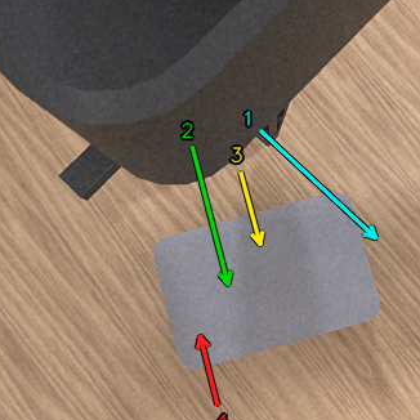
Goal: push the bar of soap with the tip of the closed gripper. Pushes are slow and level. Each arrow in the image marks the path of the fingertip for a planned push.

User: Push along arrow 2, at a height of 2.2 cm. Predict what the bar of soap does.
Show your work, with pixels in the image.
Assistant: The push goes from [192, 147] to [227, 283].
In the image, it goes mostly down.
The center of mass is at [266, 278].
The push's line passes left of the center of mass.
Pushing down, left of the center of mass, turns it counterclockwise.
Answer: It slides, and turns counterclockwise by about 30° (seen from above).
